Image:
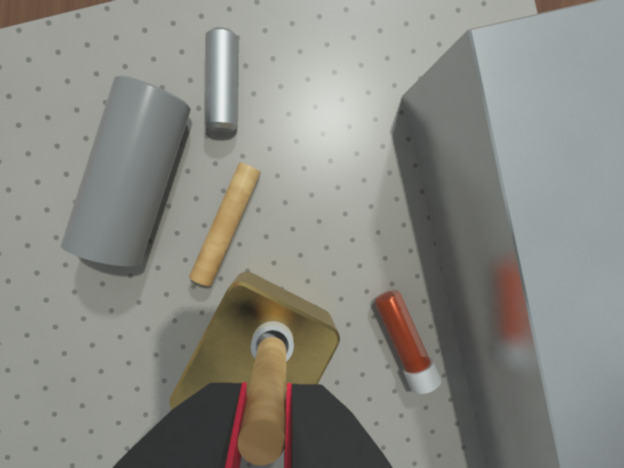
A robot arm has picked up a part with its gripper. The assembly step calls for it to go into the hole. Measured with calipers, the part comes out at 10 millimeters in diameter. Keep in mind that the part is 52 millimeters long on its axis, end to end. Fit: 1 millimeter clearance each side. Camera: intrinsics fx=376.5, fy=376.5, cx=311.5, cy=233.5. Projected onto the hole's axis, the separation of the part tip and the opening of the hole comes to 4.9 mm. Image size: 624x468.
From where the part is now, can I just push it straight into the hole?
Yes. It's lined up and straight, so slide it straight in.
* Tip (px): (271, 351)
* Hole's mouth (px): (272, 346)
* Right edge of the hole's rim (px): (288, 347)
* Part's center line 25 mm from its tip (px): (268, 383)
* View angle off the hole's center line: 20 deg
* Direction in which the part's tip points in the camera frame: [-0.07, -0.06, 1.00]
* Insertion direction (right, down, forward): [-0.07, -0.05, 1.00]
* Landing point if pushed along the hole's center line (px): (272, 346)
